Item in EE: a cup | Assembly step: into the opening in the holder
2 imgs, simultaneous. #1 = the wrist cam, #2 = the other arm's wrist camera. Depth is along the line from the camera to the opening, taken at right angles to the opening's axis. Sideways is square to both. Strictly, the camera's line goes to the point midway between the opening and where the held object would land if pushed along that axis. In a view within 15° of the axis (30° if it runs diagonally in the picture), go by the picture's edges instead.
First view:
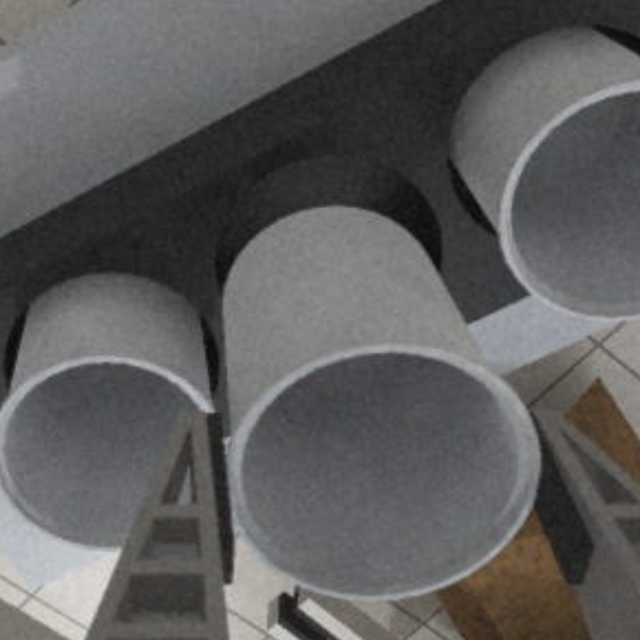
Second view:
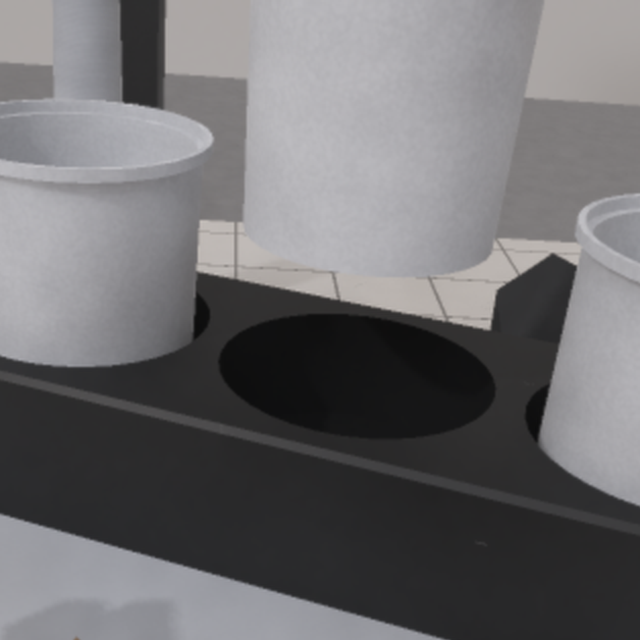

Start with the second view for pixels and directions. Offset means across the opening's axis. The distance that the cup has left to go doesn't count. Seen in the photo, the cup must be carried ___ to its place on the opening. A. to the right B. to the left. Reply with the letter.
A
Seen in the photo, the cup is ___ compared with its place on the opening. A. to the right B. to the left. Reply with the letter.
B
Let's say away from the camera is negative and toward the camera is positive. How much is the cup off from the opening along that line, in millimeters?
-3.9 mm
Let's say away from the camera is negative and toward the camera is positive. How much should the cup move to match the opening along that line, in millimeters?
+3.9 mm
